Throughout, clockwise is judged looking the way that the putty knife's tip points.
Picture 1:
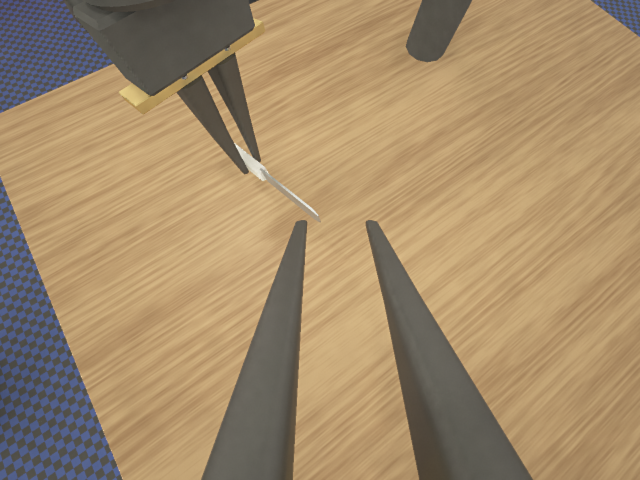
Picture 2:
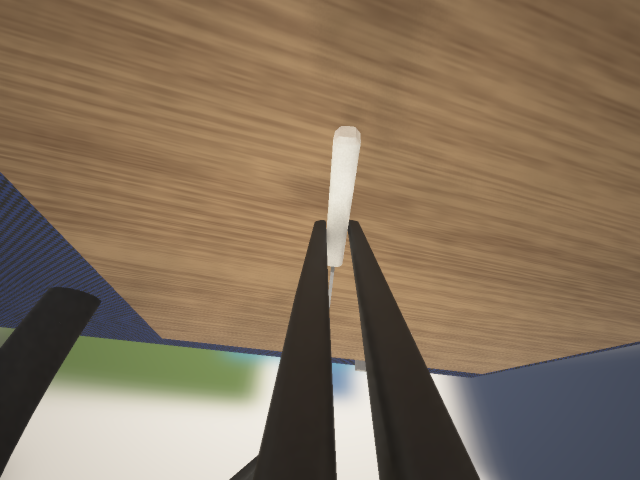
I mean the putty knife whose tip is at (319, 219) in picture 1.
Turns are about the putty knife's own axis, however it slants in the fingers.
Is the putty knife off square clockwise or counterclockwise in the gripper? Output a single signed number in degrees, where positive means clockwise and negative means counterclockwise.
7
